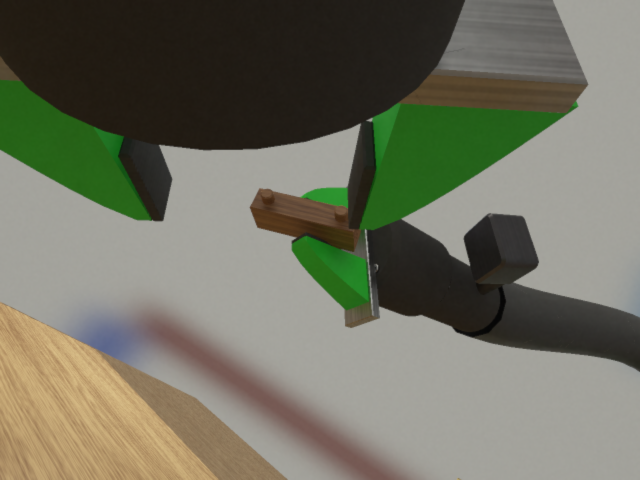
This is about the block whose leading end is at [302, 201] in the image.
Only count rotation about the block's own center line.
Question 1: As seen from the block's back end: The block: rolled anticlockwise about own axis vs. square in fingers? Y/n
Yes

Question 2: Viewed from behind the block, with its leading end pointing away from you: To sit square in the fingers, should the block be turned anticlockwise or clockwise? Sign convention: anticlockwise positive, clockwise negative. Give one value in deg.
-20

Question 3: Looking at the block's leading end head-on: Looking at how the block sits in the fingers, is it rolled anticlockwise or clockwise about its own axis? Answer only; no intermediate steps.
Clockwise

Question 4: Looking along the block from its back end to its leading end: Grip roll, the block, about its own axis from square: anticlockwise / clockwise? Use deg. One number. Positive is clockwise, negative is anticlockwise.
-20
